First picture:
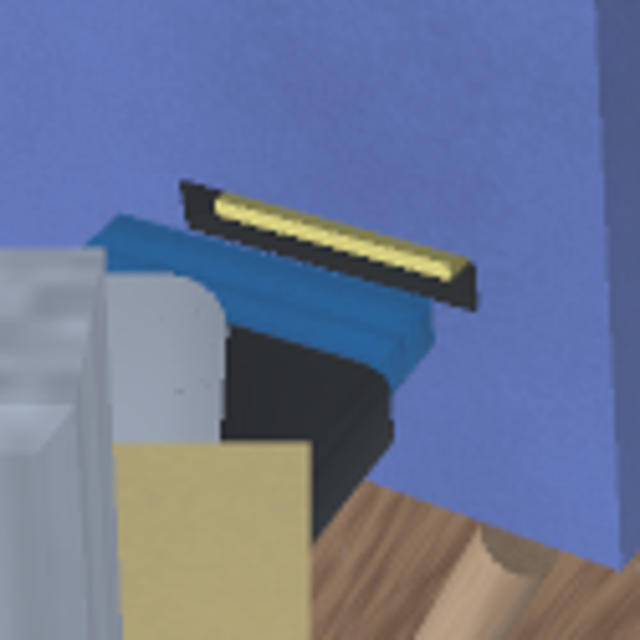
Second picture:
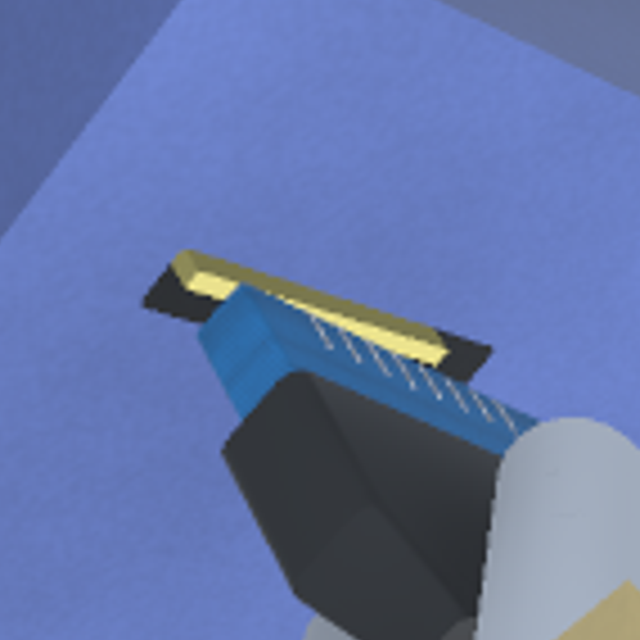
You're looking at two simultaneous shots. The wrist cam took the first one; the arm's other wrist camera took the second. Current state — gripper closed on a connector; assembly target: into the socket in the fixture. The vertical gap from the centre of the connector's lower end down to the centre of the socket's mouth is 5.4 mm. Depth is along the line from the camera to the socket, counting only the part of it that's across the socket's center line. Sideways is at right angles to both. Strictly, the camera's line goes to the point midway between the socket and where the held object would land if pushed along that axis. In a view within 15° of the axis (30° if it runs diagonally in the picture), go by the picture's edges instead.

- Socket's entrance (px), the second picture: (329, 328)
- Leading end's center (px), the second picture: (380, 381)
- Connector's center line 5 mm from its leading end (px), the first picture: (239, 310)
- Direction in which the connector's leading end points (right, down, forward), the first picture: [0.50, -0.52, 0.69]
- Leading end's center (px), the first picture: (271, 276)
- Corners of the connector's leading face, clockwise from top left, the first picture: (117, 210), (433, 297), (436, 347), (125, 257)
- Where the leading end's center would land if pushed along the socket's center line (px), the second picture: (346, 327)
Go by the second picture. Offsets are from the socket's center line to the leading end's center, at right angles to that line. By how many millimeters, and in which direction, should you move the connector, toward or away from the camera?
0.9 mm toward the camera
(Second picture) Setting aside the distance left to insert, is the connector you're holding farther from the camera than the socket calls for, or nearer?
Farther
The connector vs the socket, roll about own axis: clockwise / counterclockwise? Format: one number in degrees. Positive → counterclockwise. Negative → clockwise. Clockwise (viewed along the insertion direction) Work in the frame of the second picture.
-4
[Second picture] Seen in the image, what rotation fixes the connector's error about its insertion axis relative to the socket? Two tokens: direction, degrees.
anticlockwise 4
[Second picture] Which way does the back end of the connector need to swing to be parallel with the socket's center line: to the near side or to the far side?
Far side
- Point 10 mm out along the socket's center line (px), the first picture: (249, 304)
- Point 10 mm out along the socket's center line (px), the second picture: (392, 430)
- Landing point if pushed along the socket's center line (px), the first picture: (310, 244)
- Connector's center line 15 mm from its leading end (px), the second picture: (471, 533)
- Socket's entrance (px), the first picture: (322, 243)
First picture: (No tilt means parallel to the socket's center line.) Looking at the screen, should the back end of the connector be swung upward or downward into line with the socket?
upward
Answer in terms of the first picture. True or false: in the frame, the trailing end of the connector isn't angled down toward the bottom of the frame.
False
